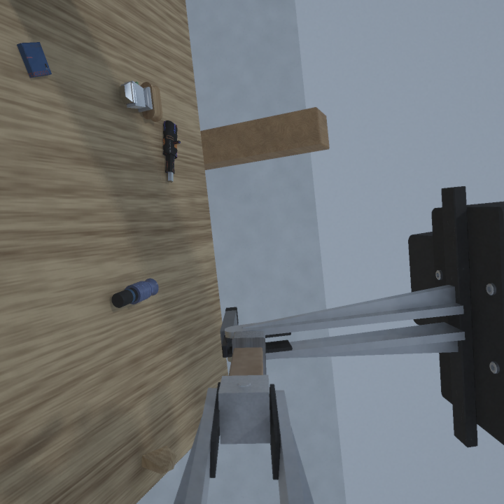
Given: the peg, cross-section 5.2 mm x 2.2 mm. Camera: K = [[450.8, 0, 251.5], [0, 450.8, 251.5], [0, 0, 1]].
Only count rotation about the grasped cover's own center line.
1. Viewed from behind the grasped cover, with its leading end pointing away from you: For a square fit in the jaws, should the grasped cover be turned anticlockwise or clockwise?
clockwise
